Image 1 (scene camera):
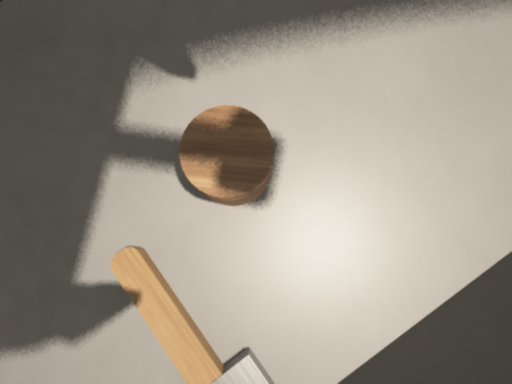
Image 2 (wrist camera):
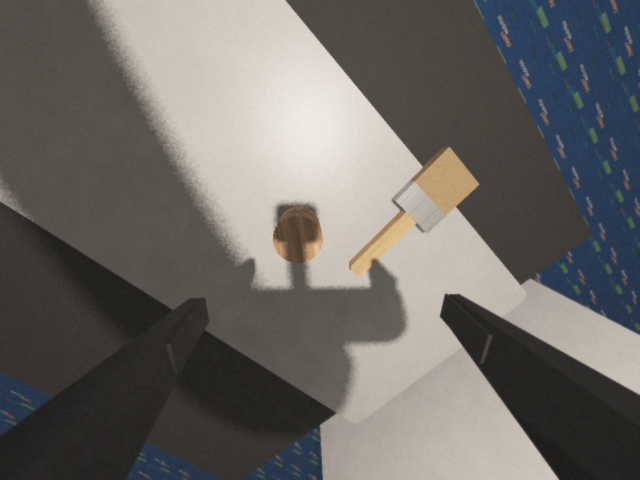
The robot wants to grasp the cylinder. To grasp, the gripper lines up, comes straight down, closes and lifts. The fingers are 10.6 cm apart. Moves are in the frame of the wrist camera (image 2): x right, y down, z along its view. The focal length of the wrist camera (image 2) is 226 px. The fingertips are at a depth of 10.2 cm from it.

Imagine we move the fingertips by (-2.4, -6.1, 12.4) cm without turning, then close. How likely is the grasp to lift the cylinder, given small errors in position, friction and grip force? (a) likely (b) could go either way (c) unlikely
b

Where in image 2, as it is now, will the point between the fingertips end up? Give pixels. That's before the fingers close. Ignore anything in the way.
(299, 209)

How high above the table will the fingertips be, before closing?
1.9 cm
